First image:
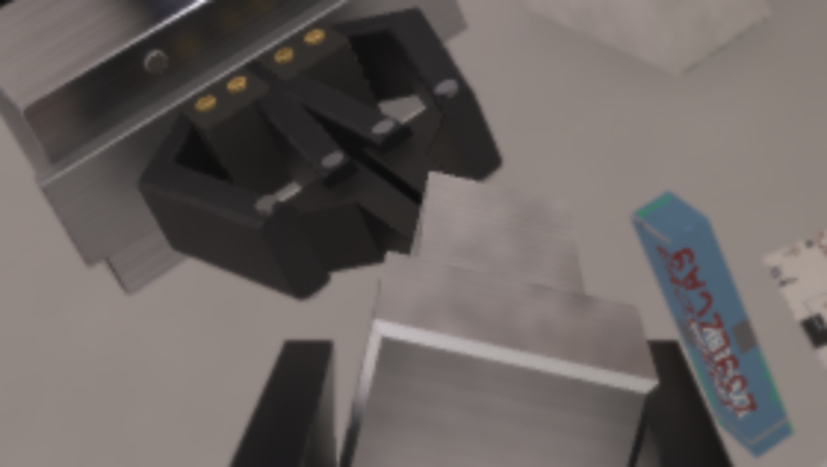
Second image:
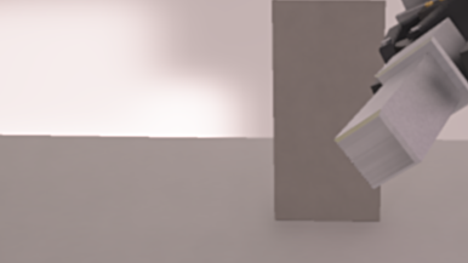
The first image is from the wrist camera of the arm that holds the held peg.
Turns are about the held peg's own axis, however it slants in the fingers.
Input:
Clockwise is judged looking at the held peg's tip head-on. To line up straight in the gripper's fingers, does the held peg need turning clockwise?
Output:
yes

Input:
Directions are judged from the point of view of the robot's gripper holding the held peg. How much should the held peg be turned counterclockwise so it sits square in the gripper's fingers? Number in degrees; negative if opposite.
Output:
13

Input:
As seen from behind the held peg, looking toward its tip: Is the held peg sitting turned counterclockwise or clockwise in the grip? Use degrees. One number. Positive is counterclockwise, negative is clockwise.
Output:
-13

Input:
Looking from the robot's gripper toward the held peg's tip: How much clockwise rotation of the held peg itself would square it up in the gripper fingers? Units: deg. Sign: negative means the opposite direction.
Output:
-13
